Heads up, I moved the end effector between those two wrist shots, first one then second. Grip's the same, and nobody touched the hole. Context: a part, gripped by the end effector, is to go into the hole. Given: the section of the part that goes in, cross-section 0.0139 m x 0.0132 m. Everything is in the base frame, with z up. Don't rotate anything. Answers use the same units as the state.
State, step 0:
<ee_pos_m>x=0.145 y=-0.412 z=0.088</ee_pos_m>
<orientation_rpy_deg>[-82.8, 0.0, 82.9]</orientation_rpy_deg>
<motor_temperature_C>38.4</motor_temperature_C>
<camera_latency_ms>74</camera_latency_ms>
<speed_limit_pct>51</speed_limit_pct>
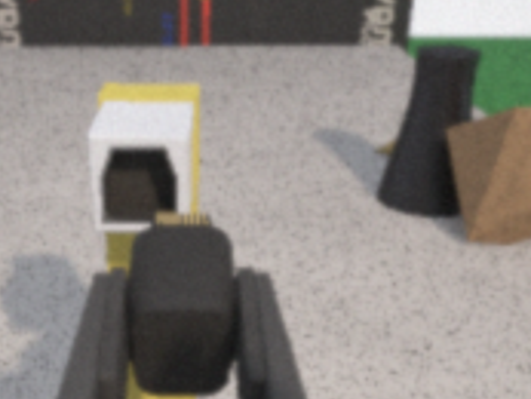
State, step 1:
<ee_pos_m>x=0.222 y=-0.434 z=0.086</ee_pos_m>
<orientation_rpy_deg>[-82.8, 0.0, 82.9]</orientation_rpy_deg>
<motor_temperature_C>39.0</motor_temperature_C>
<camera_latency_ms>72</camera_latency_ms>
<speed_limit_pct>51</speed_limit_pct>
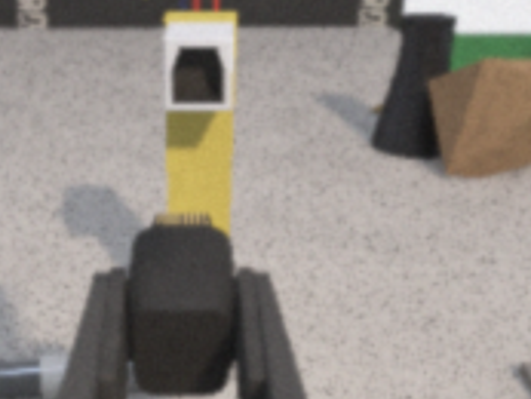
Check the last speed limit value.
51%
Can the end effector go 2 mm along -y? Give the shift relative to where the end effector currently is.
x=0.000 y=-0.002 z=0.000
